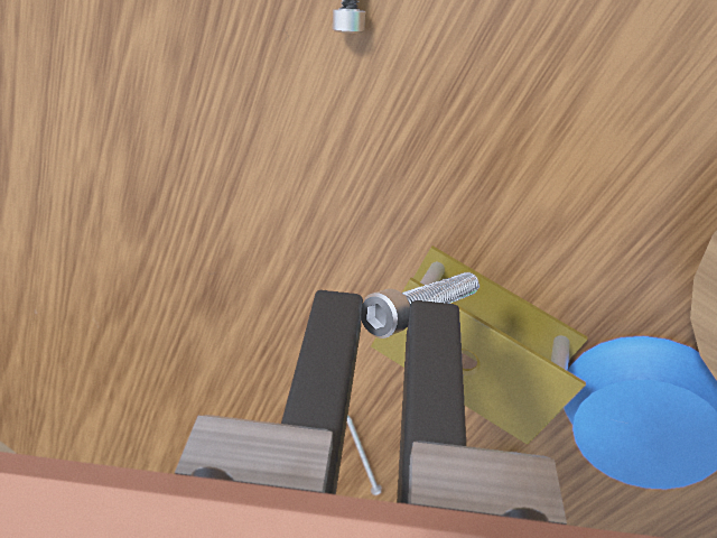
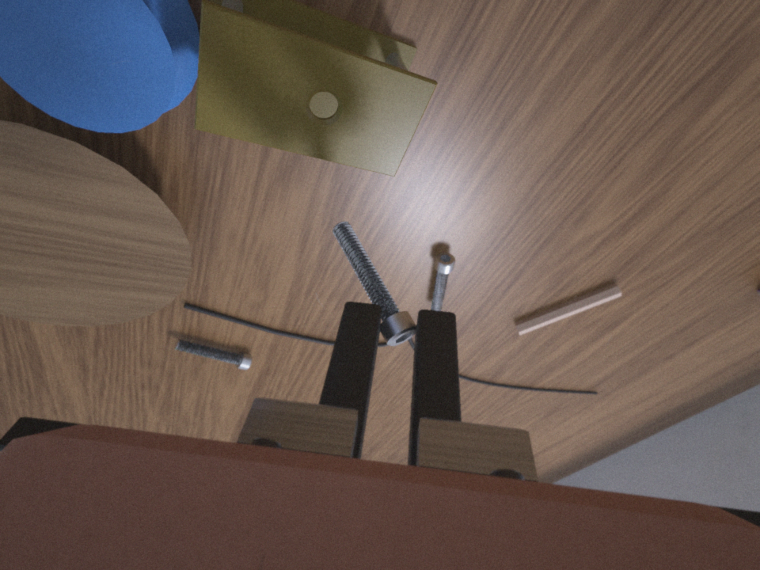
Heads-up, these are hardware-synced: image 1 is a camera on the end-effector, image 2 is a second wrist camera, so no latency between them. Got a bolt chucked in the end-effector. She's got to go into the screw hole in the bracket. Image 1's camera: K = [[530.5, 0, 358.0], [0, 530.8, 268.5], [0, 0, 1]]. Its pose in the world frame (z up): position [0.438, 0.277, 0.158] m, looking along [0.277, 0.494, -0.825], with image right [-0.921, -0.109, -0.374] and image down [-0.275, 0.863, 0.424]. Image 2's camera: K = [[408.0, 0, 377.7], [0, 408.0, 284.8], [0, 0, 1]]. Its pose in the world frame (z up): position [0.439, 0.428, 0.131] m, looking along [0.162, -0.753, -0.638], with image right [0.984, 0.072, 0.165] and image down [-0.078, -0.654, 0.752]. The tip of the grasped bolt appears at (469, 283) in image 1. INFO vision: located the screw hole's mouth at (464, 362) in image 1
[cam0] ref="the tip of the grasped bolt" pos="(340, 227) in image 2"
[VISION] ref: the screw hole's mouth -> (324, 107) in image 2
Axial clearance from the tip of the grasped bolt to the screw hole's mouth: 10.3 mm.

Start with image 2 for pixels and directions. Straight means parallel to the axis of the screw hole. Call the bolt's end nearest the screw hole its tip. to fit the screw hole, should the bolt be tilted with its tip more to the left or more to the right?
right
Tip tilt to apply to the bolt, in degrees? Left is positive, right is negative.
-17°
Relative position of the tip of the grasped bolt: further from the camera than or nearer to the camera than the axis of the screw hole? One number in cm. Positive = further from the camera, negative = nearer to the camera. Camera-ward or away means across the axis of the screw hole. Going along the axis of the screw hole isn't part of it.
3.25
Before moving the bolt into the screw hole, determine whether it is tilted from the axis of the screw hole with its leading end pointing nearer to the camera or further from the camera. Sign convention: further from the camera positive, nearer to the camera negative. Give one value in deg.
-14
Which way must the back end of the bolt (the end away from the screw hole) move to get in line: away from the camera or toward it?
Toward it
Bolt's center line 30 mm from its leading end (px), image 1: (404, 306)
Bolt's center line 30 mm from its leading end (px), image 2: (386, 307)
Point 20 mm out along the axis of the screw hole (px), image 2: (331, 149)
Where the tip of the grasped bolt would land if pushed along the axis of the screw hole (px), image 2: (337, 206)
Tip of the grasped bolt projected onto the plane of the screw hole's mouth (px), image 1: (476, 266)
